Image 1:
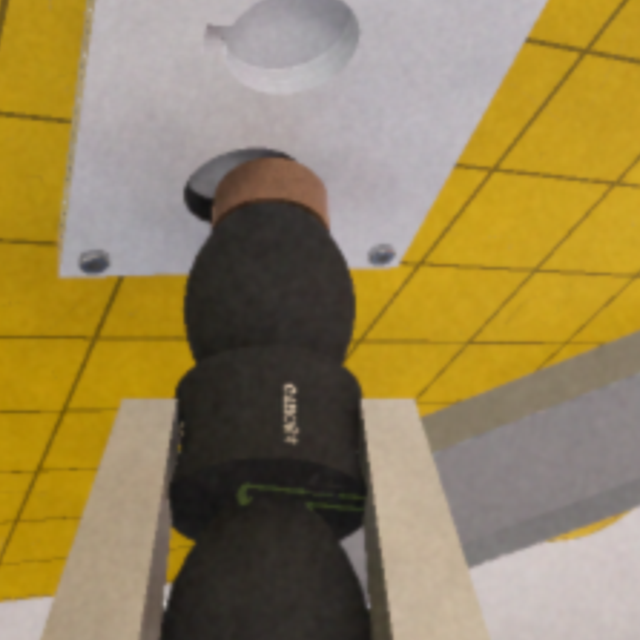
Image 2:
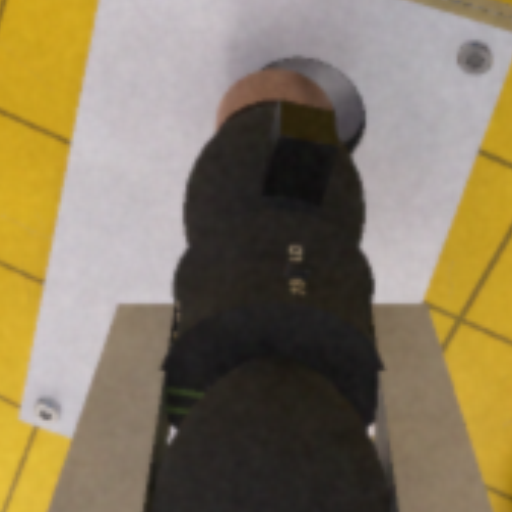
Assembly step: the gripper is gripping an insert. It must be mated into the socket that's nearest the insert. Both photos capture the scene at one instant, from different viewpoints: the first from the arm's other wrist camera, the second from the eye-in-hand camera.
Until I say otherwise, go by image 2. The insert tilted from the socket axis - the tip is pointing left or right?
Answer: left

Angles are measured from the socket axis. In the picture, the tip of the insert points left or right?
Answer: left

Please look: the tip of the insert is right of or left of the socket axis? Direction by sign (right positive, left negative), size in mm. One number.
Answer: -4.0

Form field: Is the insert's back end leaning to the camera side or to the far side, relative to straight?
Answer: The back end leans 2° to the far side.

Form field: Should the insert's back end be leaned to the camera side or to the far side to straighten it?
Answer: The back end should be leaned 2° to the camera side.

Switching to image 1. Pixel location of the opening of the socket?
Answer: (244, 188)

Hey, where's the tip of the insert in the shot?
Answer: (271, 196)

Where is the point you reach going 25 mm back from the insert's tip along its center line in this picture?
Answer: (269, 325)

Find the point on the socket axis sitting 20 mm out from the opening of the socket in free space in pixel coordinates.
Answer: (265, 293)

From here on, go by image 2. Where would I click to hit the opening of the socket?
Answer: (302, 115)

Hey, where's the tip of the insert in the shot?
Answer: (275, 117)

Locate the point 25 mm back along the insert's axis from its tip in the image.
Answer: (274, 226)

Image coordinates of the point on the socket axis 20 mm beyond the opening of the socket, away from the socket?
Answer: (279, 184)

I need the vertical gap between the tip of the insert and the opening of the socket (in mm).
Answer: 2.1 mm

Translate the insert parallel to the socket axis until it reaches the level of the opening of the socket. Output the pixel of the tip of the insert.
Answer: (277, 110)

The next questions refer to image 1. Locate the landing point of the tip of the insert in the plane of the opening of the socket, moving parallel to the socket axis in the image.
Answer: (268, 186)

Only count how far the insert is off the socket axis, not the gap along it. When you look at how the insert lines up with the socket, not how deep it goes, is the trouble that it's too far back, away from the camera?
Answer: Yes

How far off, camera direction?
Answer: 0.9 mm too far from the camera.

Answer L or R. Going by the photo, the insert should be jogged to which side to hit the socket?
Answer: L

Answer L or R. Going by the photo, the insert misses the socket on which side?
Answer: R
